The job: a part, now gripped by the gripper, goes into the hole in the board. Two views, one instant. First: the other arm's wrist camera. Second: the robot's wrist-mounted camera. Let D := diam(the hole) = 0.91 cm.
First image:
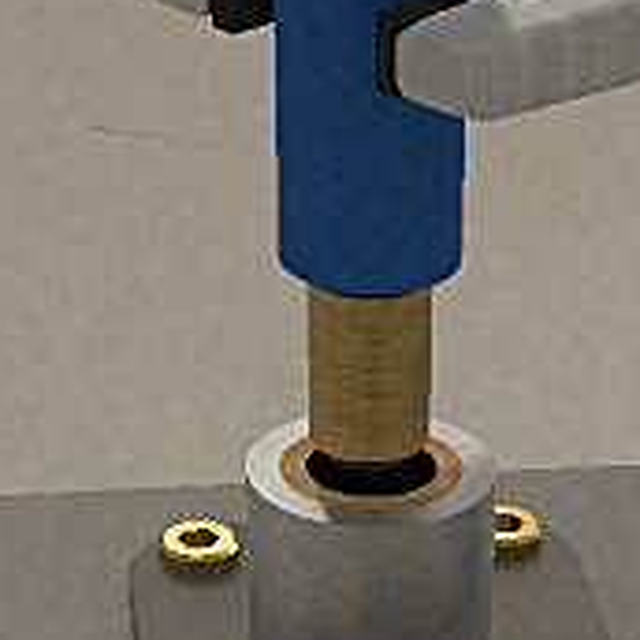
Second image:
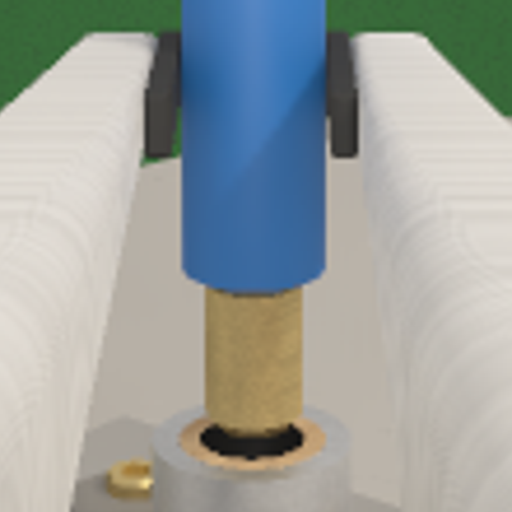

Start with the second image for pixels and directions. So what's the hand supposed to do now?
It's lined up and straight, so slide it straight in.
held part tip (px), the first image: (369, 450)
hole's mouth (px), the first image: (371, 466)
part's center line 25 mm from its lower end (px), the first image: (370, 90)
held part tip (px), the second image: (253, 424)
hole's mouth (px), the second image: (252, 438)
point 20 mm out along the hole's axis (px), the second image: (251, 213)
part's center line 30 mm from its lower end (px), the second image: (253, 83)
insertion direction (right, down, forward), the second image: [0.00, 0.99, 0.15]
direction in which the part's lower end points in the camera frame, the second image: [0.00, 0.99, 0.15]
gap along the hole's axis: 1.2 mm
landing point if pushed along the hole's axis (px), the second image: (254, 437)
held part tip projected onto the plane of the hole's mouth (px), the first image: (369, 466)
